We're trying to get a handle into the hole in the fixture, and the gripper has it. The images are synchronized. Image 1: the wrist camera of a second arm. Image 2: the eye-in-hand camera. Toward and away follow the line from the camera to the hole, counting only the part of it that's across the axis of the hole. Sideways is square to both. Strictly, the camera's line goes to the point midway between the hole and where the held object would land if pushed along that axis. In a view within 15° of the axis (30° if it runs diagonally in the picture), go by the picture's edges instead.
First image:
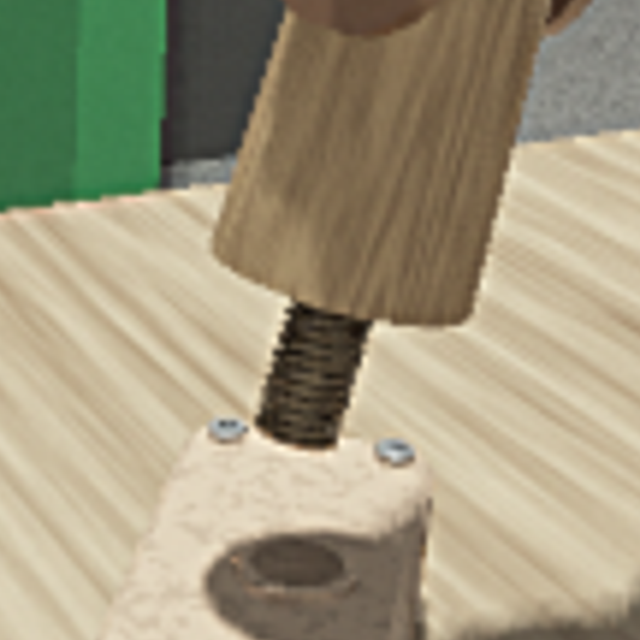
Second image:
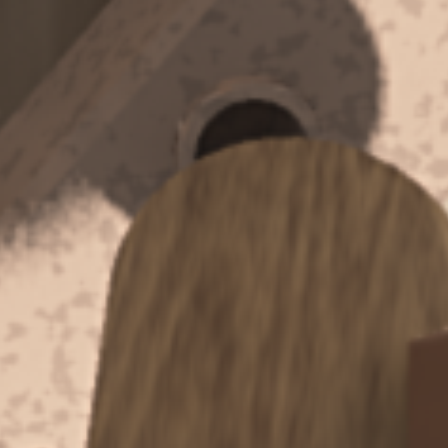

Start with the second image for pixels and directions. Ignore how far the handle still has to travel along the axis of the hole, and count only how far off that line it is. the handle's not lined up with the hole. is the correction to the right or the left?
to the left

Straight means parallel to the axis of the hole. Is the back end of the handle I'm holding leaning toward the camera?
Yes.

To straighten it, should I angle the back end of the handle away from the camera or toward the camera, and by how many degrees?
Away from the camera, 6 degrees

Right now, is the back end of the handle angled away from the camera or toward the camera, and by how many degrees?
Toward the camera, 6 degrees

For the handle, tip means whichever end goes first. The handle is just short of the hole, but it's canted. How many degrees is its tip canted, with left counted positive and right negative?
-12°

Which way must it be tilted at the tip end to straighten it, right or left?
left

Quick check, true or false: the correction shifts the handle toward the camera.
True

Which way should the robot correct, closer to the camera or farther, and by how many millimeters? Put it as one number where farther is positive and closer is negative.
-1 mm
